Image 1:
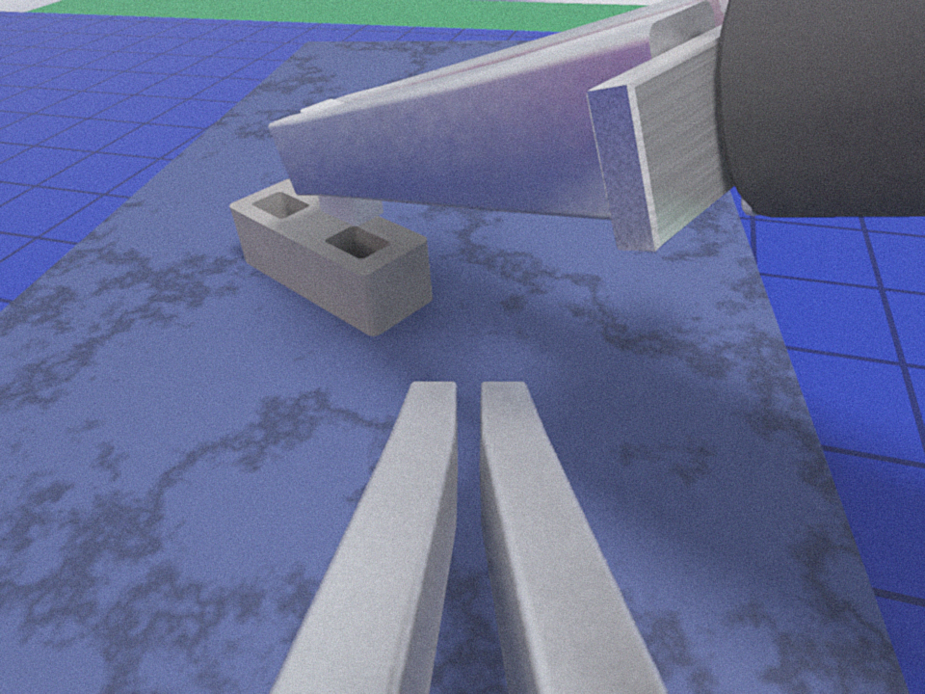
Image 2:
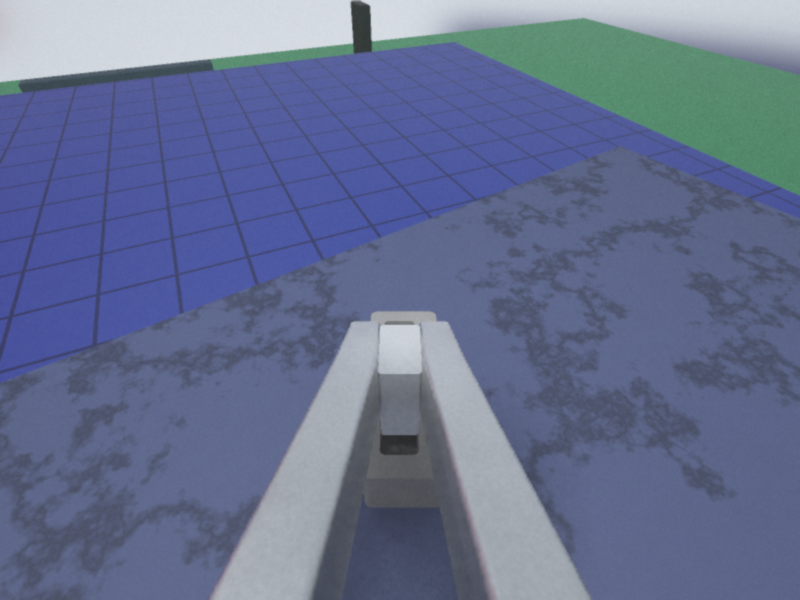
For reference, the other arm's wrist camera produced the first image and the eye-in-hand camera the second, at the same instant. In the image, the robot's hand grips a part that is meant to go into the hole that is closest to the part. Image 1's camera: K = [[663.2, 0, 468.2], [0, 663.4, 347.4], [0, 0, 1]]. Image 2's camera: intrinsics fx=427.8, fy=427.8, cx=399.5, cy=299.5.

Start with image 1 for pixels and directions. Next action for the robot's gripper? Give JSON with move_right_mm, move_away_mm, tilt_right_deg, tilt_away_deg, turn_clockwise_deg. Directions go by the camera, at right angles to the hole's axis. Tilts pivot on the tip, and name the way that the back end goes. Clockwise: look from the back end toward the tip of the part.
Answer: {"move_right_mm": 0.0, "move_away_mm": -0.4, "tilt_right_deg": 0, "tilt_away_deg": 0, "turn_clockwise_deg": 0}
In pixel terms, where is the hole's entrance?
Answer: [357, 241]
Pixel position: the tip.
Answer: [352, 211]
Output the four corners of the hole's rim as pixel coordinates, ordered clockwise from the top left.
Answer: [322, 240], [353, 225], [392, 243], [361, 260]
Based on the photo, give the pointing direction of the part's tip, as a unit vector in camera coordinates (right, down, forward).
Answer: [0.04, 0.77, 0.63]
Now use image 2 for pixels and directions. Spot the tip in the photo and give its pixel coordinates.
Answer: [400, 410]
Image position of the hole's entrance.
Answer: [399, 428]
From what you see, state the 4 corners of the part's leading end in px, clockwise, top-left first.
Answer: [382, 387], [417, 387], [418, 435], [381, 435]
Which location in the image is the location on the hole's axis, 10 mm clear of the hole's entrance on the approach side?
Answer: [399, 411]
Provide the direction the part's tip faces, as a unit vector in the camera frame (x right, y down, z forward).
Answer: [0.00, 0.73, 0.68]
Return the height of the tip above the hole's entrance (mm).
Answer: 10.1 mm
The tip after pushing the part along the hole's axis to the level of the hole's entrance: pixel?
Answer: [399, 427]
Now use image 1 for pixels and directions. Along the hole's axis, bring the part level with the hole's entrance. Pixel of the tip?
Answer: [357, 241]
